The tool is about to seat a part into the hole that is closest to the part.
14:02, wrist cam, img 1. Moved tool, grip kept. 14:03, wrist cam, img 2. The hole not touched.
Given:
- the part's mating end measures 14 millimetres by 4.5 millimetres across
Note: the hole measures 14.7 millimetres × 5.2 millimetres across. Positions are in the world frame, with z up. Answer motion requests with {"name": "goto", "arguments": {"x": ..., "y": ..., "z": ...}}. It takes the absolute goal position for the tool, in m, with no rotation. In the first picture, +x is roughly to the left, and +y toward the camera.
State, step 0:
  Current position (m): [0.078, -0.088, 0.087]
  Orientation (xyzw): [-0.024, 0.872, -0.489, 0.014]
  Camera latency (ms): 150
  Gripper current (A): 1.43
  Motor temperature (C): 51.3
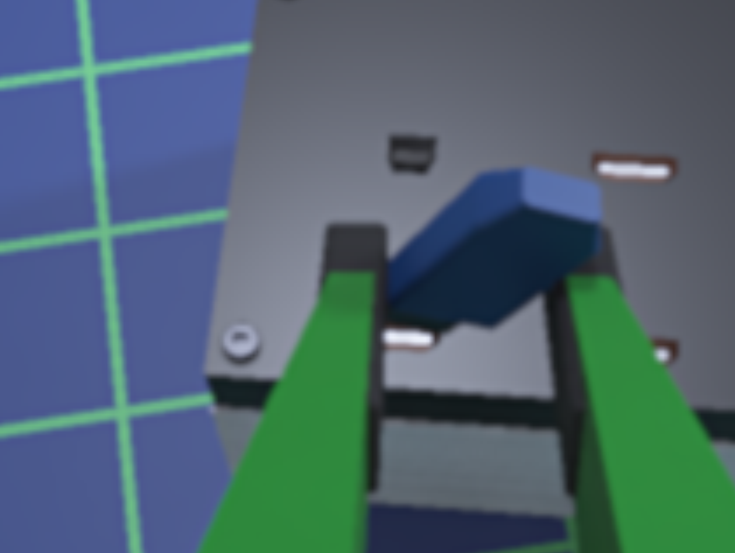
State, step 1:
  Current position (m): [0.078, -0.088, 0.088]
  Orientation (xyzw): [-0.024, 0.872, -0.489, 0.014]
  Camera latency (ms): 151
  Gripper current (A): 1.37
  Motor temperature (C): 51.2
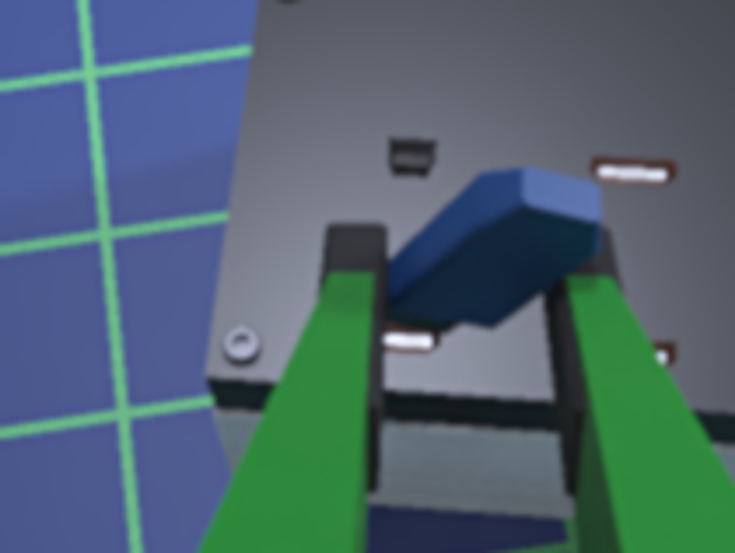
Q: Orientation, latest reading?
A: [-0.024, 0.872, -0.489, 0.014]
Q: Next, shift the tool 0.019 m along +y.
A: {"name": "goto", "arguments": {"x": 0.078, "y": -0.069, "z": 0.088}}
